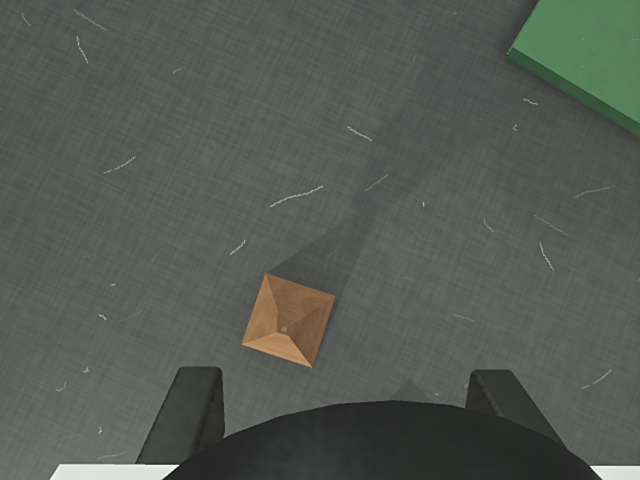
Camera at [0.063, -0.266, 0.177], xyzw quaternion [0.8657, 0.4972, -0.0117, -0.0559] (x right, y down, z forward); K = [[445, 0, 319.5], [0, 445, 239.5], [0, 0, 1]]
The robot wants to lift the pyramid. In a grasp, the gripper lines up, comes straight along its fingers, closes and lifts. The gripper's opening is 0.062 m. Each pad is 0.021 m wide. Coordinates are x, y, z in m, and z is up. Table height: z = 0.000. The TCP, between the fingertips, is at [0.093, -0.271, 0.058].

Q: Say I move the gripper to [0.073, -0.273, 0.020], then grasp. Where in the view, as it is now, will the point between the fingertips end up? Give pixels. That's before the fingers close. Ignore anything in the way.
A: [301, 324]

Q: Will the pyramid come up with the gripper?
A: Yes.
